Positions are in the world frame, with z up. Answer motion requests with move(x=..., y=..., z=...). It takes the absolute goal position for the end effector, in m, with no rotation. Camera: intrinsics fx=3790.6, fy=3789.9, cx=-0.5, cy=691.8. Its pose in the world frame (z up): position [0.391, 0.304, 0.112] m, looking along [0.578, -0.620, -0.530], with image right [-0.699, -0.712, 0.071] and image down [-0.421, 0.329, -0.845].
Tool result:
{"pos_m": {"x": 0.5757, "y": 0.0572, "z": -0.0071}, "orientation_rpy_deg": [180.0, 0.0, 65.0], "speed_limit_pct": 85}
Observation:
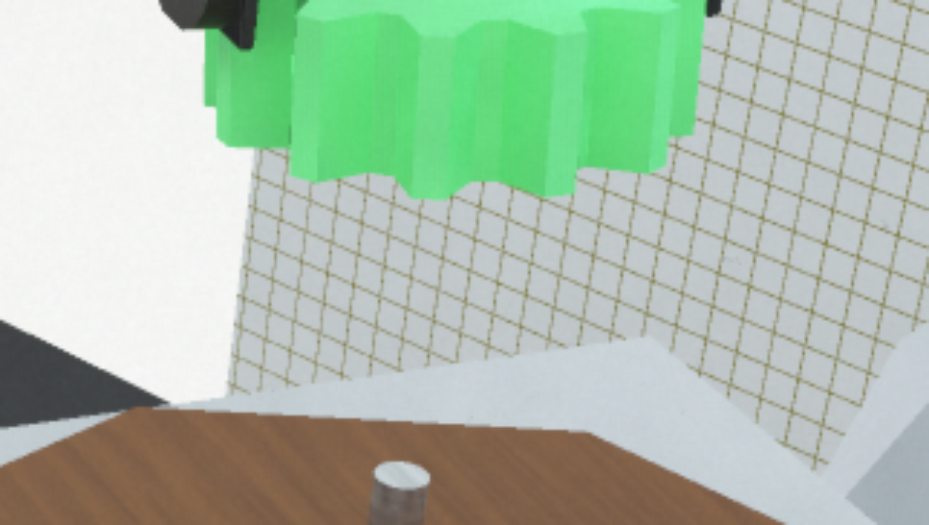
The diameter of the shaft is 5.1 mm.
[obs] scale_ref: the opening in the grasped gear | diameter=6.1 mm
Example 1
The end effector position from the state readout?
{"x": 0.5757, "y": 0.0572, "z": -0.0071}
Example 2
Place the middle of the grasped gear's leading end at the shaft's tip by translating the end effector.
move(x=0.5745, y=0.0577, z=-0.0418)
